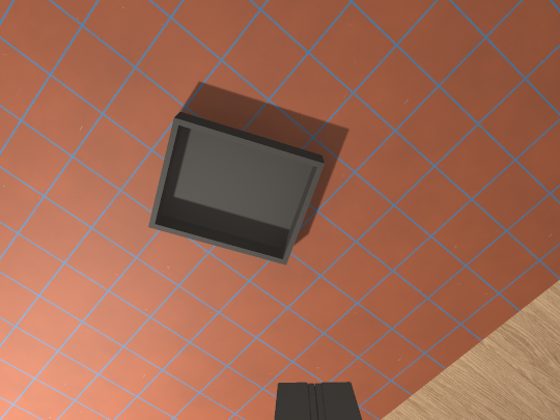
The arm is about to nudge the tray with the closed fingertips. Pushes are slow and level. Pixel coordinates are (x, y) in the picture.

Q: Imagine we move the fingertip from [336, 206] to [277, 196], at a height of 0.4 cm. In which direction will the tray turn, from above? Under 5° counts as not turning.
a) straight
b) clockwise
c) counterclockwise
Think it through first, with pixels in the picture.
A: In the picture, it goes mostly left.
The center of mass is at [235, 189].
The push's line passes through the center of mass.
Pushing left, through the center of mass, slides it with almost no turn.
Answer: a
